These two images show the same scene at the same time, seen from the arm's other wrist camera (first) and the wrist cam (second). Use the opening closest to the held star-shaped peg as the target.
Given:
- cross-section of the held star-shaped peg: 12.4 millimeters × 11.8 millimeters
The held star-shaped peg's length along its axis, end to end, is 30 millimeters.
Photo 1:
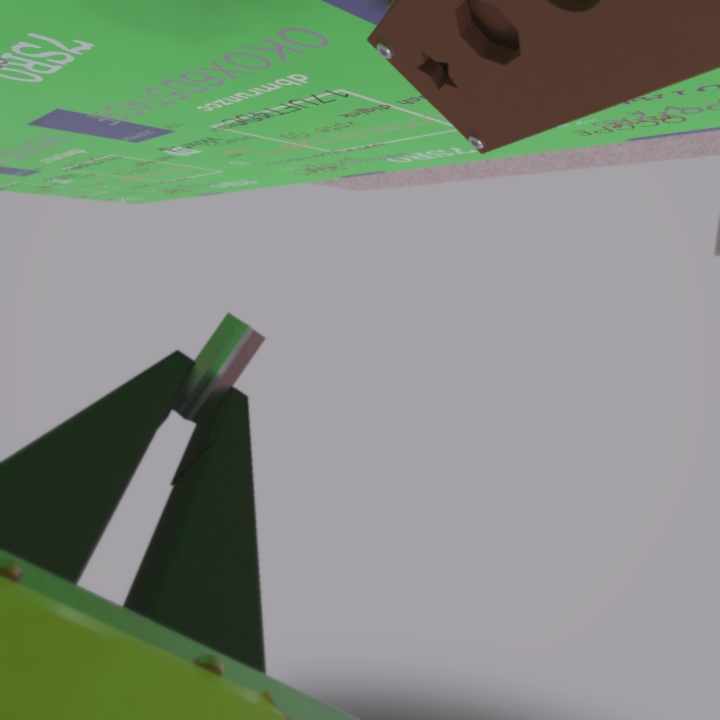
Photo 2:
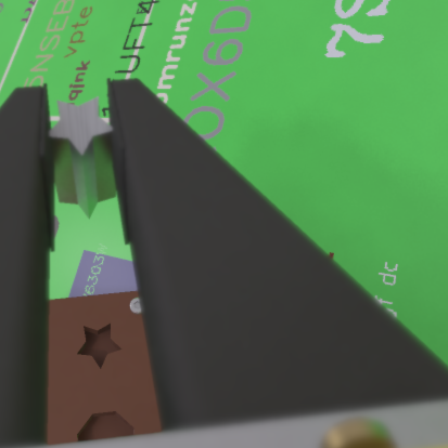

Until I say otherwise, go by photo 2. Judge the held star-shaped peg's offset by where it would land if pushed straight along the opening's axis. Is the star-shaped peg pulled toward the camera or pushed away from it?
pushed
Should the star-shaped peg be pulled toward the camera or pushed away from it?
pulled
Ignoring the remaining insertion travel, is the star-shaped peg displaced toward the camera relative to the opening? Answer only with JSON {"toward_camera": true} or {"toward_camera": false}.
{"toward_camera": false}
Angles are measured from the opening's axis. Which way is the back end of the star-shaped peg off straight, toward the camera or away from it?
Toward the camera, by 5.7°.
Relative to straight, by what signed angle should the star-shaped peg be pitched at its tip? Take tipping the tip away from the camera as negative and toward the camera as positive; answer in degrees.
+5.7°
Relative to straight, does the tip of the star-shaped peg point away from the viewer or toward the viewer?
away
